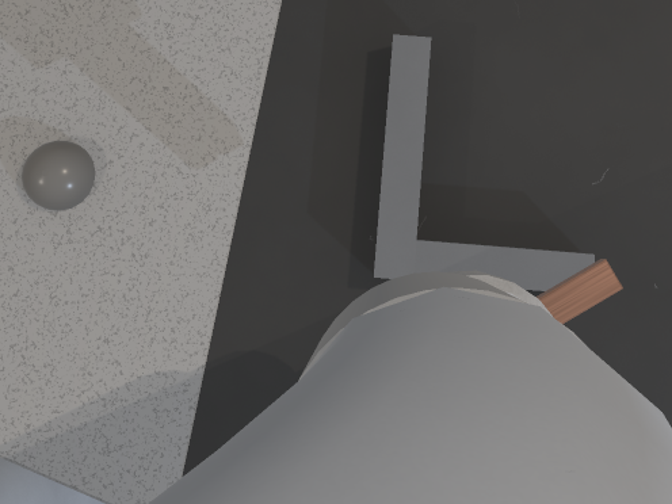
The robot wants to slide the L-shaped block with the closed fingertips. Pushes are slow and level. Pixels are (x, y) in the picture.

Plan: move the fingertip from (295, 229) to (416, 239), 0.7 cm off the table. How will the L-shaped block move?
It slides, and turns counterclockwise by about 20° (seen from above).
